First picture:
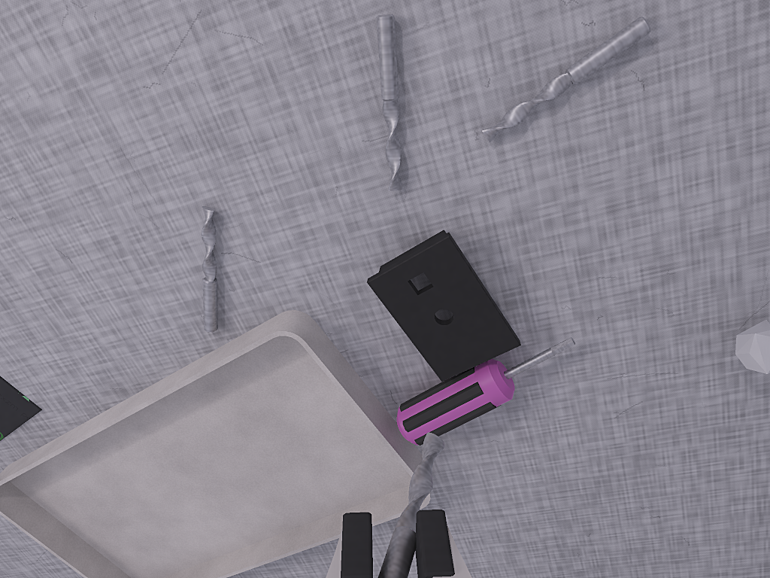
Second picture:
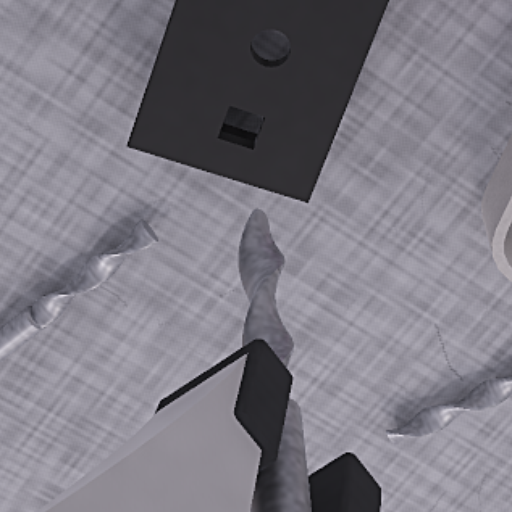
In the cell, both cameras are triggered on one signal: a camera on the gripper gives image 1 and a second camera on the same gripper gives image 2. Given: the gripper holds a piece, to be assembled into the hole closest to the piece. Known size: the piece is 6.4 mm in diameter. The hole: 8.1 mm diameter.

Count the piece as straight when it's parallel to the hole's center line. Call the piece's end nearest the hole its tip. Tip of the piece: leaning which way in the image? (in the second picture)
Left
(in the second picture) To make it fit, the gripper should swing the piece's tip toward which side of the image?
Right
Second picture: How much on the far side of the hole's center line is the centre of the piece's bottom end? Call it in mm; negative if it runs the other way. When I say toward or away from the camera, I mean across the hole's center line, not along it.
1.5
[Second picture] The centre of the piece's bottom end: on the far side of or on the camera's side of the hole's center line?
Far side
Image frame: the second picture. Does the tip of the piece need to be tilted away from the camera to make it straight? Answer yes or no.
yes
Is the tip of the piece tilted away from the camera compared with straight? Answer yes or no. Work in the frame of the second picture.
no
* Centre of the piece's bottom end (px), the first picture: x=435, y=438
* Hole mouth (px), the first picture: x=444, y=317
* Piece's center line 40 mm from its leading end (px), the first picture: x=399, y=554
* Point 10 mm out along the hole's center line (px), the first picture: x=444, y=330
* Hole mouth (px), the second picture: x=270, y=48
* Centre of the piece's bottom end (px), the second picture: x=259, y=226
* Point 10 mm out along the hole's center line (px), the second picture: x=268, y=65
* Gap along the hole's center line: 70.4 mm
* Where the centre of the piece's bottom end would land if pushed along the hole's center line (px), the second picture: x=279, y=56
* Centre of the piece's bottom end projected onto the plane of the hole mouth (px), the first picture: x=438, y=317
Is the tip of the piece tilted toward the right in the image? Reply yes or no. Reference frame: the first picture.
yes
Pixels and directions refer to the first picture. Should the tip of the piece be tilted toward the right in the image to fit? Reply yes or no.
no
